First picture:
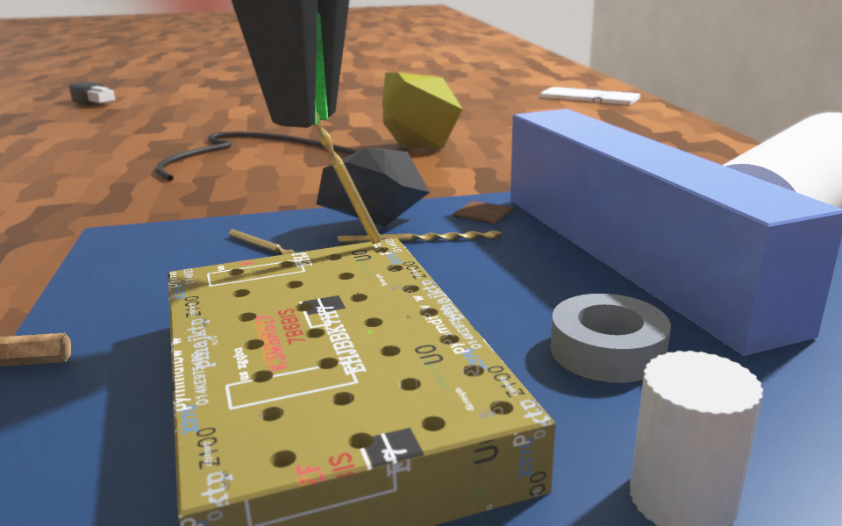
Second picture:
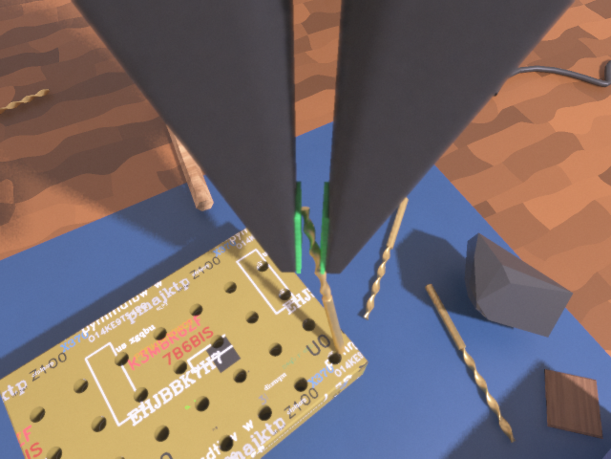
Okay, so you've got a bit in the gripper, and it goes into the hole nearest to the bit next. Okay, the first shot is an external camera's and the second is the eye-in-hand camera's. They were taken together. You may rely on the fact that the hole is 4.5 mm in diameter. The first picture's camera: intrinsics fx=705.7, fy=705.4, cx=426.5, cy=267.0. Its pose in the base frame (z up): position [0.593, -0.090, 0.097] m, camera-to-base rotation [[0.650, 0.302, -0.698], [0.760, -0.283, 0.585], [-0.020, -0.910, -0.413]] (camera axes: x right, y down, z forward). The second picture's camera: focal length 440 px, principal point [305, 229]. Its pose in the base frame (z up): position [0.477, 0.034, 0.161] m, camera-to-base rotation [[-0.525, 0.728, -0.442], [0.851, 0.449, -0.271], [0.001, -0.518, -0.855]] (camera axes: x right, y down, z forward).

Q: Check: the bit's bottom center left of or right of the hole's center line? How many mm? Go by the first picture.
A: left, 1.0 mm
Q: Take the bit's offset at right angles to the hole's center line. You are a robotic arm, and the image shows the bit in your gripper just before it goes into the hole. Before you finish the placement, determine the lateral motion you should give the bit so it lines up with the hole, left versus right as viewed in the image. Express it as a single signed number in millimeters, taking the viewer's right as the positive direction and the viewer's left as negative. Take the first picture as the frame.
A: +1.0 mm
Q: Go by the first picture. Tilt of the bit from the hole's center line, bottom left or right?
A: right
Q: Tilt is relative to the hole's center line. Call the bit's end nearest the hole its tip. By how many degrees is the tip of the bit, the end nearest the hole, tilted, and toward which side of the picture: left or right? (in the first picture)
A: 21.5° to the right
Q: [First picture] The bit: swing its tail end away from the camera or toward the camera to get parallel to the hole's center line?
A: away
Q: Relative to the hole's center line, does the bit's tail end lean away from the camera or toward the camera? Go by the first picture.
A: toward
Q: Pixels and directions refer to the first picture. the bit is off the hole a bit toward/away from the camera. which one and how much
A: away, 2.5 mm
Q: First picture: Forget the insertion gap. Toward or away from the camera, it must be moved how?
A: Toward the camera
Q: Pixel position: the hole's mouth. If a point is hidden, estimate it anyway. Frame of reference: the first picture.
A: [381, 249]
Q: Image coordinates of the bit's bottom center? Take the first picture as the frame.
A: [377, 241]
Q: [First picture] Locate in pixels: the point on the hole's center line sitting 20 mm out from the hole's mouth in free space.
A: [377, 184]
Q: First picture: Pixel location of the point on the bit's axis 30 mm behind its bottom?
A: [332, 152]
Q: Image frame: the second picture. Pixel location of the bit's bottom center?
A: [340, 350]
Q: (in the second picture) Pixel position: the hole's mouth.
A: [334, 357]
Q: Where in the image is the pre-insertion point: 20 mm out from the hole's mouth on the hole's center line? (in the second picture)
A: [338, 338]
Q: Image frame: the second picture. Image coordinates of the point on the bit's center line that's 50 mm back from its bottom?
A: [310, 236]
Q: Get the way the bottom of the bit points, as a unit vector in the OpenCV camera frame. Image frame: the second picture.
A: [0.20, 0.75, 0.63]
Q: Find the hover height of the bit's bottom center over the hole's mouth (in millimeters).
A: 1.6 mm
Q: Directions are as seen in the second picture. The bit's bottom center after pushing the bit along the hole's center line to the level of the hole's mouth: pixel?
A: [340, 351]
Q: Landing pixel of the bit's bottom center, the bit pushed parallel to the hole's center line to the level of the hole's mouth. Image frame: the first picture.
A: [377, 246]
